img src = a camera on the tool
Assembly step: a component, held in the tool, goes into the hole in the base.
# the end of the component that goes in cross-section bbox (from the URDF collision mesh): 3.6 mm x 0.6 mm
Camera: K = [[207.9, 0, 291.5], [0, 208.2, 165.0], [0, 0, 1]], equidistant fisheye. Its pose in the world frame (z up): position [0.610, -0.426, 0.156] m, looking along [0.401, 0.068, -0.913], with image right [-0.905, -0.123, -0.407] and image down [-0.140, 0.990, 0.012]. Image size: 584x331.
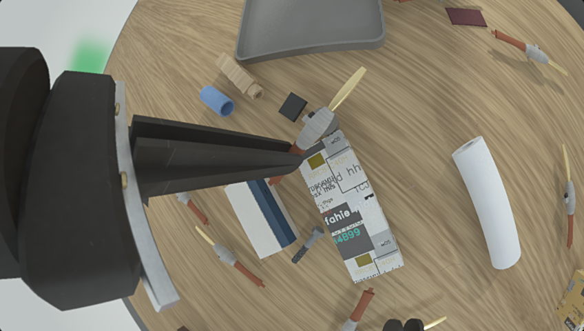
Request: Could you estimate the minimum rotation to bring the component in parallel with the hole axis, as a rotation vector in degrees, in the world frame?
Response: [6, -7, -13]

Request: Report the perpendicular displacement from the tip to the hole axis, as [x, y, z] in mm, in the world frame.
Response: [-1.9, 2.3, -1.3]

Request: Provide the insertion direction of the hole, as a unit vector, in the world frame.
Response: [0.77, 0.64, 0.00]

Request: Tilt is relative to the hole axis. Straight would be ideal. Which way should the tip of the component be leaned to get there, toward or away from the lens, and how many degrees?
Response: Toward the lens, 6°

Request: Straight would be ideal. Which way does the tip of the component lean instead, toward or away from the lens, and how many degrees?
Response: Away from the lens, 6°

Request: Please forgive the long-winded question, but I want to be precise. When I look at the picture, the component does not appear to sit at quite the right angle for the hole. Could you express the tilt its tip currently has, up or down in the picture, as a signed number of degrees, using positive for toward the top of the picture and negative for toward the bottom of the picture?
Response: -14°

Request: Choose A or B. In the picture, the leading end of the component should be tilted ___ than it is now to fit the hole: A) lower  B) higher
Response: B

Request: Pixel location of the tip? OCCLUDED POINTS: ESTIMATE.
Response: (269, 184)

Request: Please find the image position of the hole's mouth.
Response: (266, 191)

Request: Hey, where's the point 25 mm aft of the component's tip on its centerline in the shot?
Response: (289, 159)

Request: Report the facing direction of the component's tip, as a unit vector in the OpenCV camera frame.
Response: [-0.58, 0.69, 0.43]

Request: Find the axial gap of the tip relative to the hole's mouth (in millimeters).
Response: 5.9

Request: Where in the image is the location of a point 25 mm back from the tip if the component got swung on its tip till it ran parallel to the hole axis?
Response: (296, 166)

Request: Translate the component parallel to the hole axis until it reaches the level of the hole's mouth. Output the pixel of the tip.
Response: (263, 188)
